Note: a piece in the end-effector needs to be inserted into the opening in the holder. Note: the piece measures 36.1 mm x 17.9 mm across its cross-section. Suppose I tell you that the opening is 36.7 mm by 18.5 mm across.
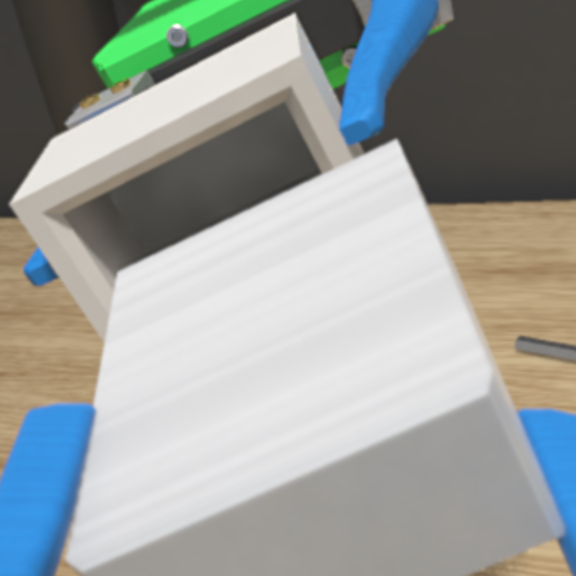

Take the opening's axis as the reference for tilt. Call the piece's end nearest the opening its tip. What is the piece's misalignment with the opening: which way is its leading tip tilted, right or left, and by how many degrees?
Left, 2 degrees

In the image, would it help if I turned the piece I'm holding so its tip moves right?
Yes

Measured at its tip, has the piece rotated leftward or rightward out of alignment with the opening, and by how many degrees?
Leftward, 2°

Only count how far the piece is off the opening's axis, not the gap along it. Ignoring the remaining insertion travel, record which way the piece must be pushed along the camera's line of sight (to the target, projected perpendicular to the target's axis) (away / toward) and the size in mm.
Away, 6 mm

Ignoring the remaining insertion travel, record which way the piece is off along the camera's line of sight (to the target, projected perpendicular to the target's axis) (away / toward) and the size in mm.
Toward, 6 mm

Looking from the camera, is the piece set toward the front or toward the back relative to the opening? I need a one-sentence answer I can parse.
It is set toward the front.

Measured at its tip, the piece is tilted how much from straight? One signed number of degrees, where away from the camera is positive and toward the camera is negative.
-4°

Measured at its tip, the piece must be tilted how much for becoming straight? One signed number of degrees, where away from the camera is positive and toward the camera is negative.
+4°

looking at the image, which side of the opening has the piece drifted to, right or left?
right

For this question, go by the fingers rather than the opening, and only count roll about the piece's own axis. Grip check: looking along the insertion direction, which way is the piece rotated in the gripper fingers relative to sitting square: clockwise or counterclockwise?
Counterclockwise

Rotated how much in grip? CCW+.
+28°
